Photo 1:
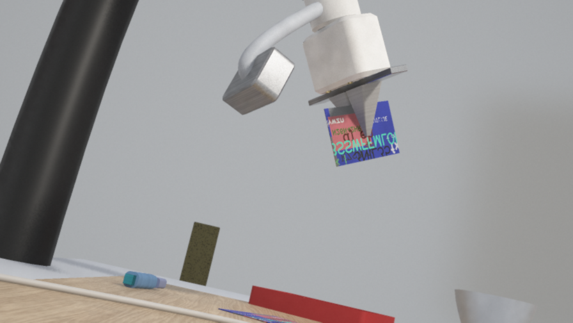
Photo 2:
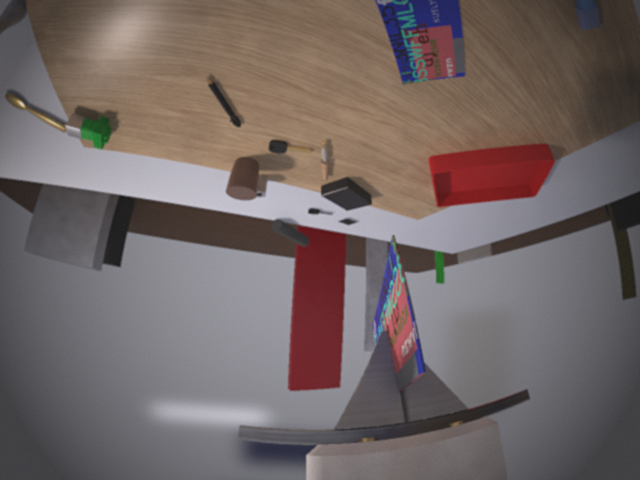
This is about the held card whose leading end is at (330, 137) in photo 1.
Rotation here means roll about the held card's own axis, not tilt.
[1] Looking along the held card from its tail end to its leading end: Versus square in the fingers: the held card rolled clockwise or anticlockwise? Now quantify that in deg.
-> 0°
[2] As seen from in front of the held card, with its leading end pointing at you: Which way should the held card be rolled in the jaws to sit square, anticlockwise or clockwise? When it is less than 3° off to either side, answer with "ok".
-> ok
